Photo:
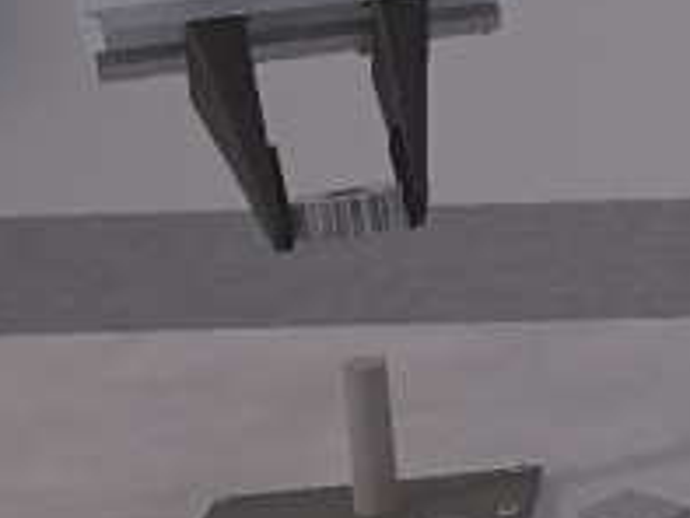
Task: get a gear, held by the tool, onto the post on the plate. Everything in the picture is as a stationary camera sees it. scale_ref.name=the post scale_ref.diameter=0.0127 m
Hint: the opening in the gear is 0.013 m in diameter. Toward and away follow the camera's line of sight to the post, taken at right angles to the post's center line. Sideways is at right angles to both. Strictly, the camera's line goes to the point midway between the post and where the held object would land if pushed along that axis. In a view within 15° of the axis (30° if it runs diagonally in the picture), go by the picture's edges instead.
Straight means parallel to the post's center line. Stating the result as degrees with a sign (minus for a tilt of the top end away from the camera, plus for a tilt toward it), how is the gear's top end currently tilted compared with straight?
-5°
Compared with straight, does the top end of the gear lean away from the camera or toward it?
away
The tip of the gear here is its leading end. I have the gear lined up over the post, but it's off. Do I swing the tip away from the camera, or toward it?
Away from the camera.
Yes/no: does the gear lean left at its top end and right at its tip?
yes
